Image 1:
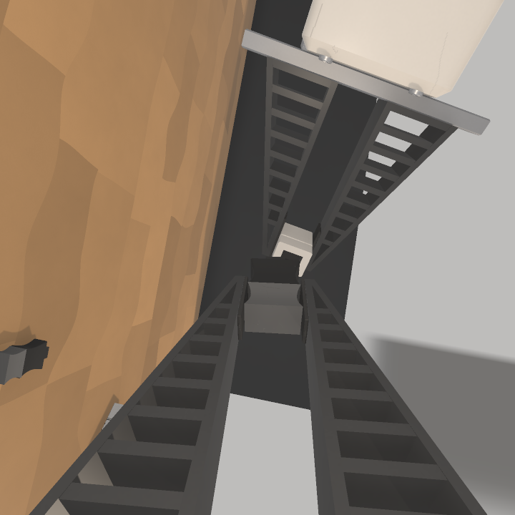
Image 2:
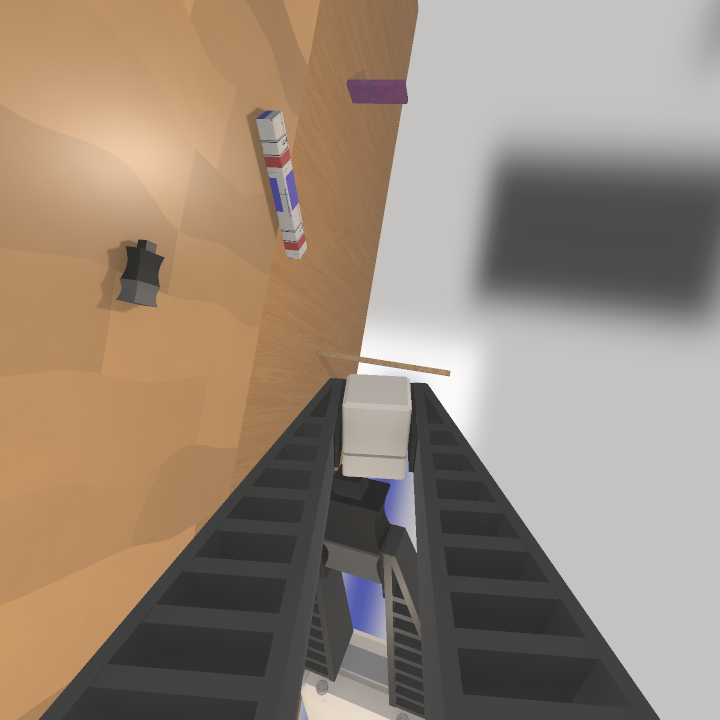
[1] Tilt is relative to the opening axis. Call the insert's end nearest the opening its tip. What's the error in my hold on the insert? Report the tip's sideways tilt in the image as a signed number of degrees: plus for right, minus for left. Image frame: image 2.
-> -5°
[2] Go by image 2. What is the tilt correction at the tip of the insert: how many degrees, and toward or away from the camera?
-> 2° toward the camera
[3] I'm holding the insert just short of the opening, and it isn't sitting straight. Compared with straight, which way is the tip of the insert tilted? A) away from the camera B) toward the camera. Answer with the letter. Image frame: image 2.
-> A
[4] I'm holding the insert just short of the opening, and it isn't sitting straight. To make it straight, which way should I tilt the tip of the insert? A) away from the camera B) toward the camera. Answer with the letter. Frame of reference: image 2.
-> B
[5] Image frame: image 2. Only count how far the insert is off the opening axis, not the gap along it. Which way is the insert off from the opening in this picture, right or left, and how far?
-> Left, 6.9 mm
